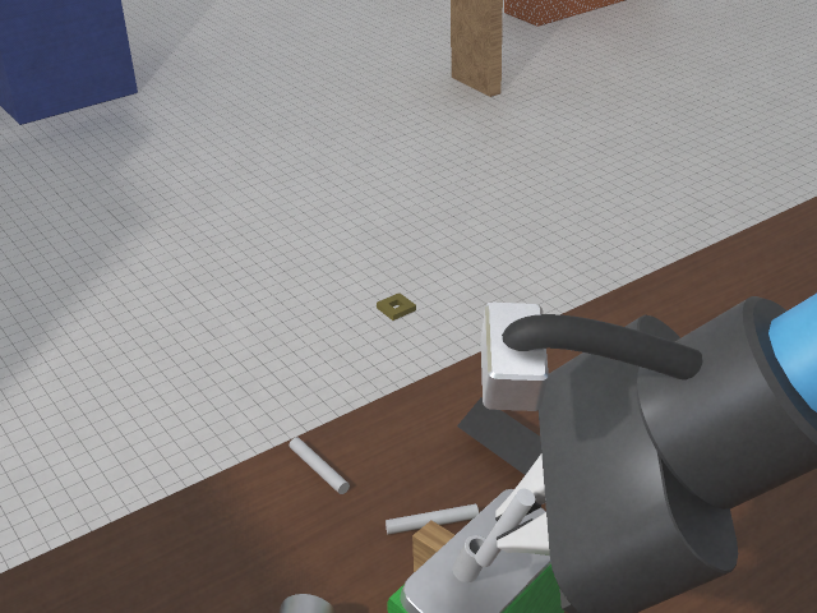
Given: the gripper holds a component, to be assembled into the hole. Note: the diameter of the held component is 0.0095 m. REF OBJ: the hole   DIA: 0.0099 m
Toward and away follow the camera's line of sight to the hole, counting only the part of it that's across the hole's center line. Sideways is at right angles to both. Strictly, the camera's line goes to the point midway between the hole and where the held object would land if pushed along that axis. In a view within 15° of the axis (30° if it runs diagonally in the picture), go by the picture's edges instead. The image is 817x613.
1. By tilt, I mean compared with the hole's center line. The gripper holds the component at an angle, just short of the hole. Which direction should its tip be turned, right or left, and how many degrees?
Right, 3 degrees
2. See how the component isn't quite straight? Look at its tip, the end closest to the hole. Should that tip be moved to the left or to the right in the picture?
Right
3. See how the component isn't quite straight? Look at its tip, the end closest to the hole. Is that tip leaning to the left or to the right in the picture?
Left
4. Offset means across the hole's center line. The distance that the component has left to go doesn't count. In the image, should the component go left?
Yes
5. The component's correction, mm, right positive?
-5.6 mm
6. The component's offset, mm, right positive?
5.6 mm
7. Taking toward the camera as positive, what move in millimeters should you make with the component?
-9.3 mm
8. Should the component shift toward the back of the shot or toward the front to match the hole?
Toward the back
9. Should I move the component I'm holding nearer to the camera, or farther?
I should move it farther.
